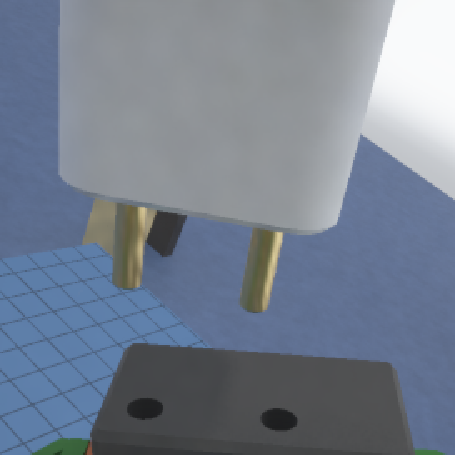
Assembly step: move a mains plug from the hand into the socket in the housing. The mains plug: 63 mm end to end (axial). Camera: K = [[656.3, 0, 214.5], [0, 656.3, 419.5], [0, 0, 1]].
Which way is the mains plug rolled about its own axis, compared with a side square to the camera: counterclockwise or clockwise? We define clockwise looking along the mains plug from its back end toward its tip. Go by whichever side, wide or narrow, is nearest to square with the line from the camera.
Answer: clockwise

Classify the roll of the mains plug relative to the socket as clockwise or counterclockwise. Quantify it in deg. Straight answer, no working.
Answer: 0°

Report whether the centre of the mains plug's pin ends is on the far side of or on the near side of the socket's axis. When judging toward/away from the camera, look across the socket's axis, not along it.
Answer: far side

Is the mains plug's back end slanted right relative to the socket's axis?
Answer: yes

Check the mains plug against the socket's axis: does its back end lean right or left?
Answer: right

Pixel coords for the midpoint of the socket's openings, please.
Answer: [211, 413]

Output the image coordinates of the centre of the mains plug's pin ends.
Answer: [189, 296]

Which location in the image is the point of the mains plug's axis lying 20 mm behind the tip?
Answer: [208, 157]

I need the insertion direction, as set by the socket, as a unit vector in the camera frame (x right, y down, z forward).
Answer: [-0.03, 0.80, 0.60]

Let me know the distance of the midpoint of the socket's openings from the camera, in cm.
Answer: 9.3 cm

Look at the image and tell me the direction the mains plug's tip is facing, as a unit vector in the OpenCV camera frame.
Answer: [-0.14, 0.79, 0.60]

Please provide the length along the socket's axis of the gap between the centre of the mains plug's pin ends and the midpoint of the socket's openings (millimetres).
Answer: 11.1

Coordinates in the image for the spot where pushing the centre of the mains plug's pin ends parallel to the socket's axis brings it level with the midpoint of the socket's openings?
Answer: [189, 360]

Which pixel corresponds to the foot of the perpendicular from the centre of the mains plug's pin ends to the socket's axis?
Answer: [213, 345]
